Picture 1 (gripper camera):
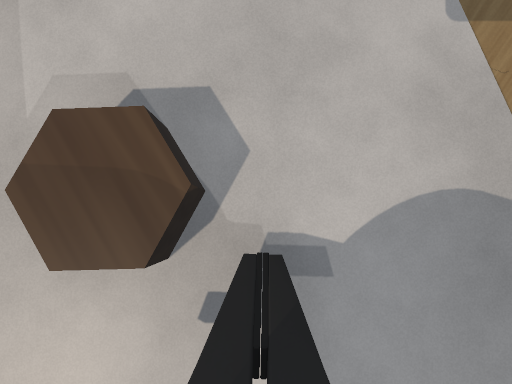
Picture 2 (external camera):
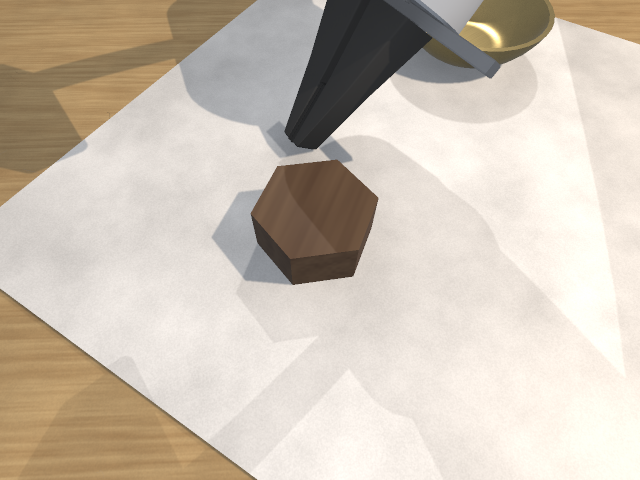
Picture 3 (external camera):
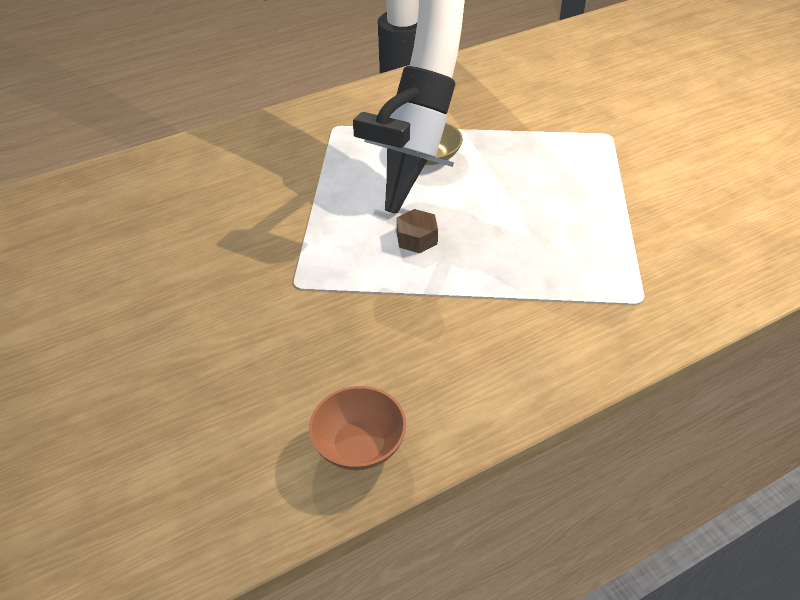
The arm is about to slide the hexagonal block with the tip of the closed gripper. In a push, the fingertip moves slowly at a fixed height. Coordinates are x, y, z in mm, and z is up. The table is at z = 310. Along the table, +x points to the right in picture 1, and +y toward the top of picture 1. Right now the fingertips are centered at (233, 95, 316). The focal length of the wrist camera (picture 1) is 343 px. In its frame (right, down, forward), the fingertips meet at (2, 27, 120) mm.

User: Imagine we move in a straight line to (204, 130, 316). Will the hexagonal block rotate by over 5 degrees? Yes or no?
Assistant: Yes

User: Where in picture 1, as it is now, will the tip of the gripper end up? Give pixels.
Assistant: (183, 169)
